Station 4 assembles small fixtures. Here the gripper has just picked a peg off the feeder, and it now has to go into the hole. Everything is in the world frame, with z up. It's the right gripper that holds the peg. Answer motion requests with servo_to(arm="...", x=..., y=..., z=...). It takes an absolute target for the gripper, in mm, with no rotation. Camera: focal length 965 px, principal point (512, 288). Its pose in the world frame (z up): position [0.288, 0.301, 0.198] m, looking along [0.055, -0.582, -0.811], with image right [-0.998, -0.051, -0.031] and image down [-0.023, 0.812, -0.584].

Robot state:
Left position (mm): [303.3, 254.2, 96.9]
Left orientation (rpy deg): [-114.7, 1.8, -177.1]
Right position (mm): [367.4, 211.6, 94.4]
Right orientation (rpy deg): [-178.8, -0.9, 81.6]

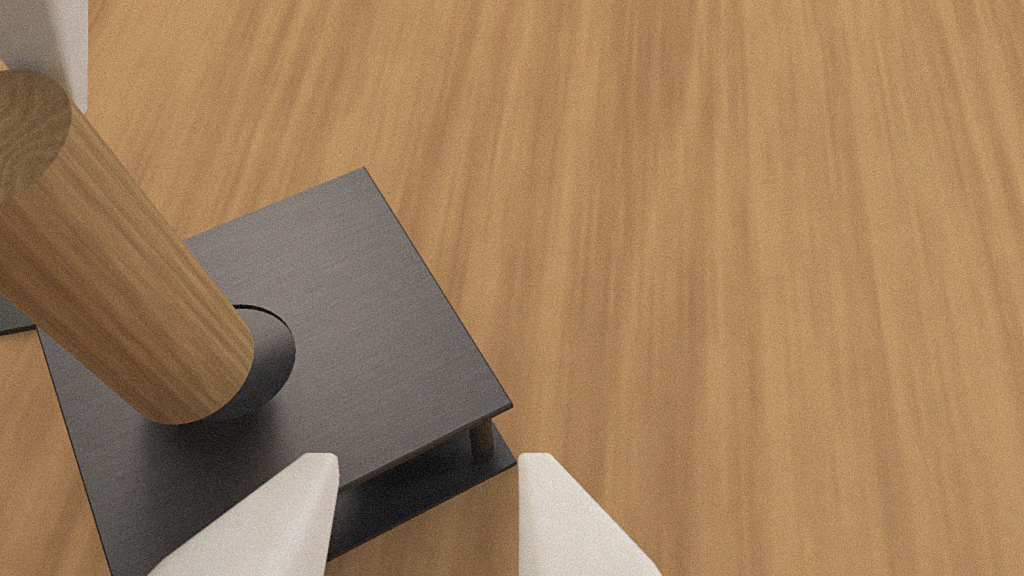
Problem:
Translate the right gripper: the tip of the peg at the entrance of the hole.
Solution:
servo_to(arm="right", x=363.9, y=205.0, z=84.6)
